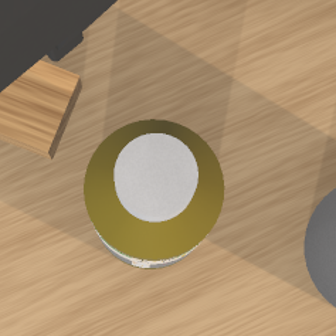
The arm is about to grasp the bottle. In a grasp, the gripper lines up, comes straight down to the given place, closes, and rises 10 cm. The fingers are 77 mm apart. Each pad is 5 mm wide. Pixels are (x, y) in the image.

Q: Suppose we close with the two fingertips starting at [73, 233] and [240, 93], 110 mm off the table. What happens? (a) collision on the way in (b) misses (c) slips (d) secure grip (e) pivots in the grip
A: d
